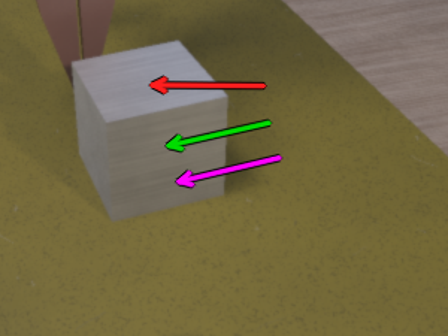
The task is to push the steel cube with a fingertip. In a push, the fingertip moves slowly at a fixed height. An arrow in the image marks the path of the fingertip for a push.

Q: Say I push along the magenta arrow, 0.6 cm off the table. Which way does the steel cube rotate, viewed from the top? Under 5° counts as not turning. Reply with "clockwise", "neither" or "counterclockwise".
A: clockwise
